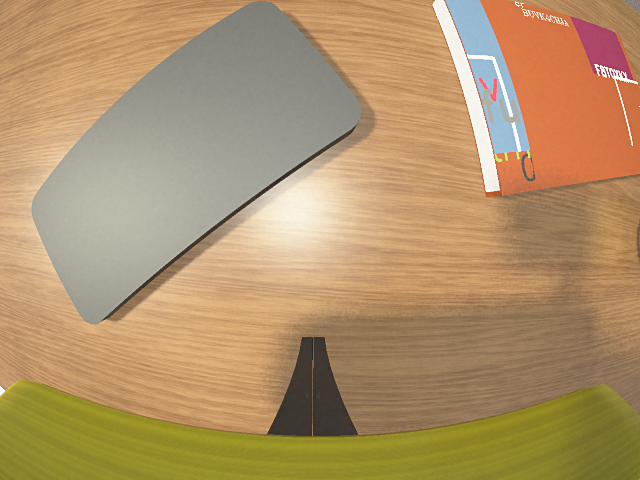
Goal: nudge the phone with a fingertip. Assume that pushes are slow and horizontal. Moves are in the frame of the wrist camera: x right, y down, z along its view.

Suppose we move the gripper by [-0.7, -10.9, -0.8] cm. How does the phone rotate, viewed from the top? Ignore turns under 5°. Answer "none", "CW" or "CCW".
CCW

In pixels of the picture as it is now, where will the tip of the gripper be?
[294, 62]

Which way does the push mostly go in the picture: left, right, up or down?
up

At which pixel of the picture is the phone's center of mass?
[158, 161]

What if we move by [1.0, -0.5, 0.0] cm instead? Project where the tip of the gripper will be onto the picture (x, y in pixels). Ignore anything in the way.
[340, 330]

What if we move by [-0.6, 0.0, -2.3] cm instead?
[292, 366]

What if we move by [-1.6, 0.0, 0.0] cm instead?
[271, 342]
